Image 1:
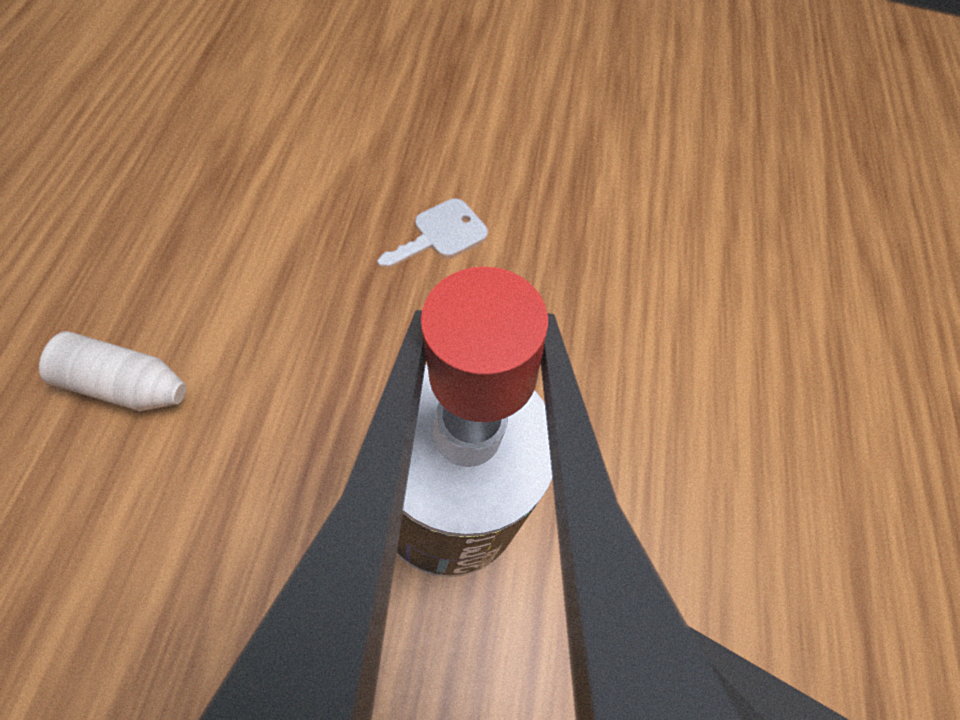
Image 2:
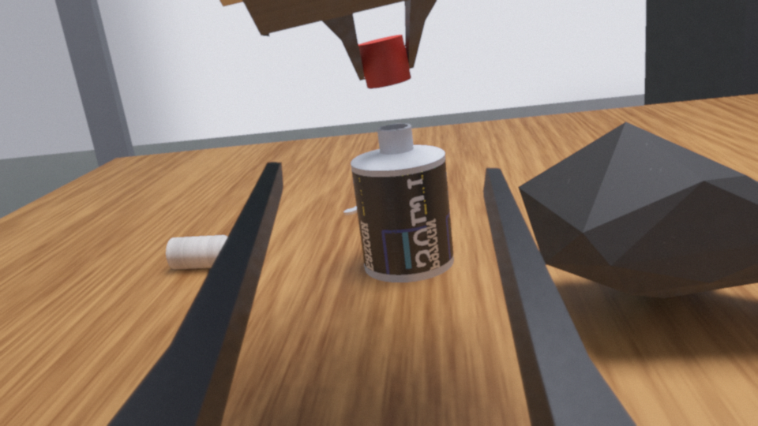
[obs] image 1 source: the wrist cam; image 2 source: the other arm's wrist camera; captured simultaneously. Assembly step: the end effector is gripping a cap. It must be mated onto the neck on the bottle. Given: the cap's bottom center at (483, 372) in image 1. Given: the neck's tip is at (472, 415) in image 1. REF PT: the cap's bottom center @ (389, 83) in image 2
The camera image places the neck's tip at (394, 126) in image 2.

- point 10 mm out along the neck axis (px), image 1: (477, 396)
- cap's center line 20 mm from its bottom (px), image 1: (484, 318)
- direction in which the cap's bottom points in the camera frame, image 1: [-0.01, 0.48, 0.88]
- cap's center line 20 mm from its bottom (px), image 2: (379, 40)
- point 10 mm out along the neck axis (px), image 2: (391, 106)
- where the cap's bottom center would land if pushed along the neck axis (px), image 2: (394, 126)
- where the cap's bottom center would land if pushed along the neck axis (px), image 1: (472, 414)

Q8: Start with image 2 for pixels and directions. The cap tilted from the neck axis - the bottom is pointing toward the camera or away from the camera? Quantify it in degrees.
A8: away, 0.4 degrees
